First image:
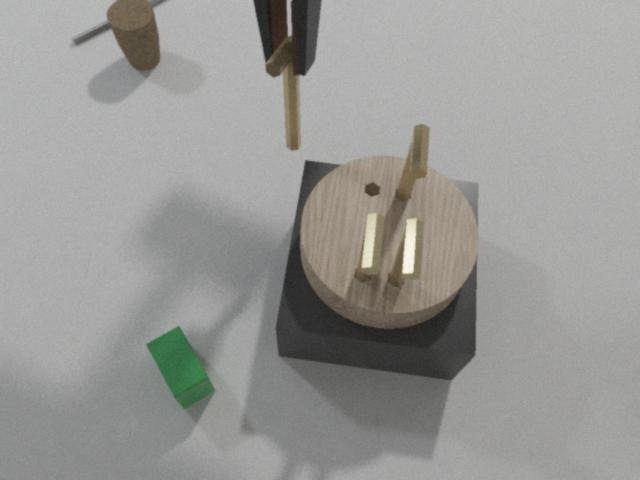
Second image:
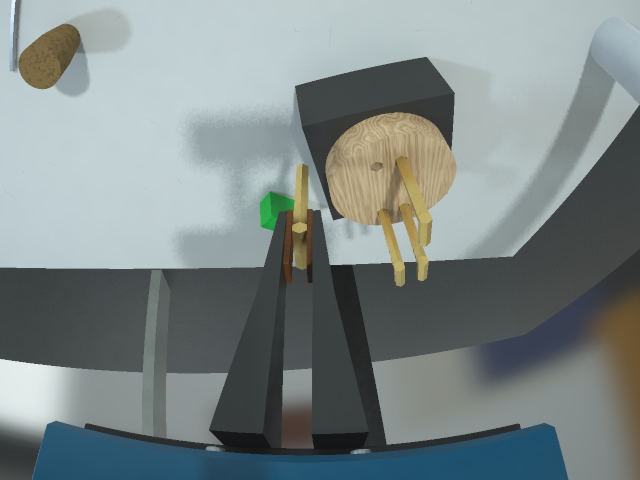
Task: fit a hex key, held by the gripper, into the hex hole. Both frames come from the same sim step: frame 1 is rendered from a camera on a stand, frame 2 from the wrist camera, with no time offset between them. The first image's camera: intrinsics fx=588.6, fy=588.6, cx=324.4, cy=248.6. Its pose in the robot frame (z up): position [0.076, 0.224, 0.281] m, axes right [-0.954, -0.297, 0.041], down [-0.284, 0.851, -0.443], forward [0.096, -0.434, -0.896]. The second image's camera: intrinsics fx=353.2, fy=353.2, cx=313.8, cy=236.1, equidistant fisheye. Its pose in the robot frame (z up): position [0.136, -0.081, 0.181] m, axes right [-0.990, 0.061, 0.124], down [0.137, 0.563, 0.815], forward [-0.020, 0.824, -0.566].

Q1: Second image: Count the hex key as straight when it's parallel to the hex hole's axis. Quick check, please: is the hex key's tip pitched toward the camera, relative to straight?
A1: No

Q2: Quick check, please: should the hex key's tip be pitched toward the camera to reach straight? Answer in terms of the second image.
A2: Yes

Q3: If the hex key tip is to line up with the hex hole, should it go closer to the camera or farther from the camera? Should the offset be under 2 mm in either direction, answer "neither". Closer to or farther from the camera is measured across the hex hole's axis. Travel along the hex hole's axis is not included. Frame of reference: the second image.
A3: Farther

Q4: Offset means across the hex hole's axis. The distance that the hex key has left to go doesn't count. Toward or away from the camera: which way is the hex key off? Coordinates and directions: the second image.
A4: Toward the camera

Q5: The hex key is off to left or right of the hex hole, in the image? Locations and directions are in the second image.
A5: Left

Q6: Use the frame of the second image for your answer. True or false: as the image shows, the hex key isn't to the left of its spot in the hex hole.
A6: False

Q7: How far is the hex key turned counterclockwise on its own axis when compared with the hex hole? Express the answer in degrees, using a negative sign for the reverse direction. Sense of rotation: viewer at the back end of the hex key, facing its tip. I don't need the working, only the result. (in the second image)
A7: -12

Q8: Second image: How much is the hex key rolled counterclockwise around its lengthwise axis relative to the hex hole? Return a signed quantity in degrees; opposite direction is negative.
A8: -12

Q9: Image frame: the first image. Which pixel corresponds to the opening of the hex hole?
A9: (372, 189)

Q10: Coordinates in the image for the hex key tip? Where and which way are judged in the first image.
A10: (293, 146)

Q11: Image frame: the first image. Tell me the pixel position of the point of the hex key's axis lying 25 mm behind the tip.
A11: (292, 104)

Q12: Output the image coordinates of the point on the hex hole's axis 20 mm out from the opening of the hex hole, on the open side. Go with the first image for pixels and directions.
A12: (377, 166)

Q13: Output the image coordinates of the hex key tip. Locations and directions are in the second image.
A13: (302, 168)

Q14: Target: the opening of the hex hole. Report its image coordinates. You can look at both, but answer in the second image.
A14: (376, 167)

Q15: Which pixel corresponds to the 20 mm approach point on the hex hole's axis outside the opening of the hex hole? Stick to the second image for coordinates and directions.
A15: (385, 191)

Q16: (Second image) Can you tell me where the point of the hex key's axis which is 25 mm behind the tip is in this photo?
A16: (301, 194)

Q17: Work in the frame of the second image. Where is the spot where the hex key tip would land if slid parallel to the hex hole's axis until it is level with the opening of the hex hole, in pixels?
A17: (302, 164)

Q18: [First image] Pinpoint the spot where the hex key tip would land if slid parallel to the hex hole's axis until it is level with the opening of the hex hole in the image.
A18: (293, 150)

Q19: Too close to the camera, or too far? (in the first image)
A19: Too far.

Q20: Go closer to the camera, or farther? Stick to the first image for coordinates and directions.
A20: Closer.
